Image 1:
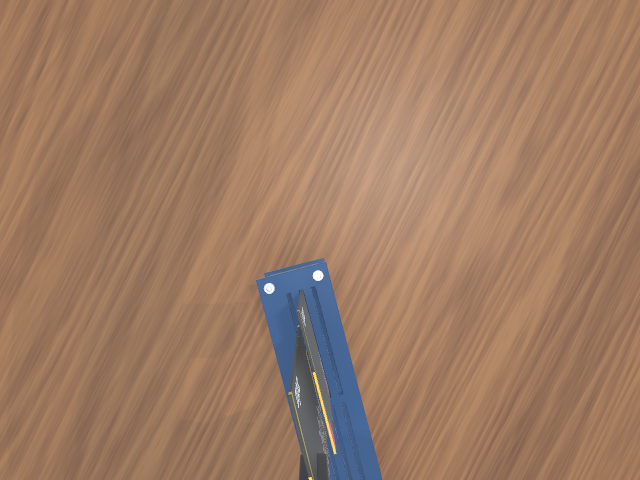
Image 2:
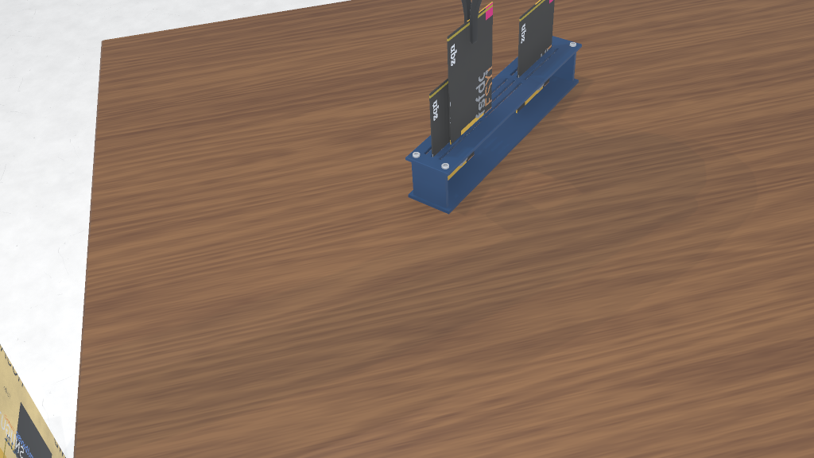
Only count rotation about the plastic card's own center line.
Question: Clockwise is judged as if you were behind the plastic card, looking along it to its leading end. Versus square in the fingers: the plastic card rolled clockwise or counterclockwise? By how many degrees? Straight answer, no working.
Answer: Counterclockwise, 13.0°
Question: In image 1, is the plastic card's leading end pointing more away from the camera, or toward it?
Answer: Away
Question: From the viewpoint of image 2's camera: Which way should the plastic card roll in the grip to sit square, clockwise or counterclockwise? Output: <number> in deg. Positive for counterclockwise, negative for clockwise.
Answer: -13.0
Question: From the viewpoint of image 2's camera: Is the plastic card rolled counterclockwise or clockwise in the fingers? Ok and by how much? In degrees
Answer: Counterclockwise, 13.0°
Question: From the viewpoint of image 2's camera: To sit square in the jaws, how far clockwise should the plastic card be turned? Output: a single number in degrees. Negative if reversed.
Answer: 13.0
